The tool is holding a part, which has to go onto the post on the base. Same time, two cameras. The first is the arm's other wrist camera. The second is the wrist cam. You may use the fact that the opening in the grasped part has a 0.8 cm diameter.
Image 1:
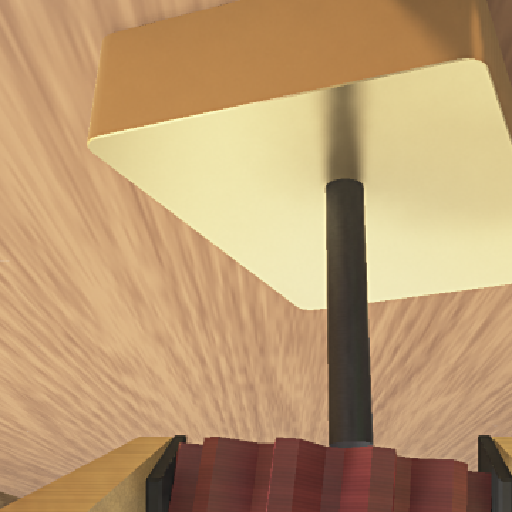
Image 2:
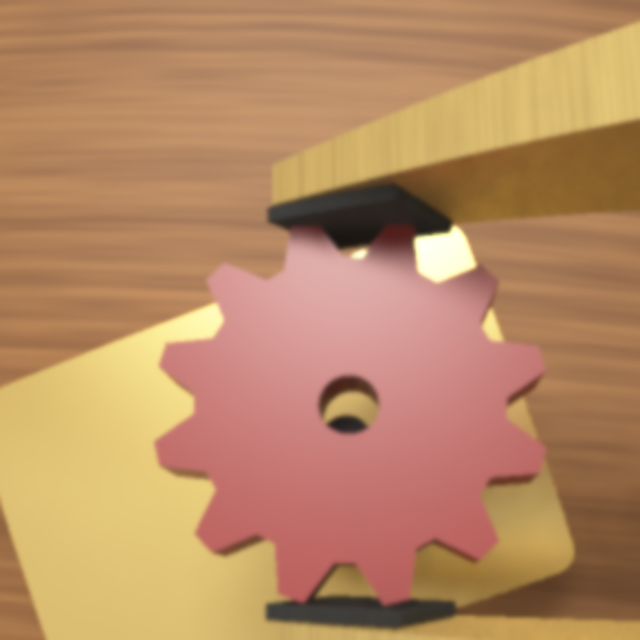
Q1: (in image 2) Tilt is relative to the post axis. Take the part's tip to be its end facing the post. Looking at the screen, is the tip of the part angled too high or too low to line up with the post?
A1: Too low
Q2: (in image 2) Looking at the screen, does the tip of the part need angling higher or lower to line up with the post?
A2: Higher
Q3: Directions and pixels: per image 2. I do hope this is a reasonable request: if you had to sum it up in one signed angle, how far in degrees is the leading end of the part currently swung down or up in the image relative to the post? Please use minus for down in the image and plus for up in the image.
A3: -6.6°
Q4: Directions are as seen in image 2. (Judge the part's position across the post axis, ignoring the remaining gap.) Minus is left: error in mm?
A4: 1.1 mm
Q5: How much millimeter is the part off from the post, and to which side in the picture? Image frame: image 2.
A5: 1.1 mm to the right
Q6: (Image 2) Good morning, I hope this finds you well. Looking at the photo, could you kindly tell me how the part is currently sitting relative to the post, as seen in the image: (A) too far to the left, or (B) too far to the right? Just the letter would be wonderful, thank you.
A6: B
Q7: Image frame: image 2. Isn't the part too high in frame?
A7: Yes
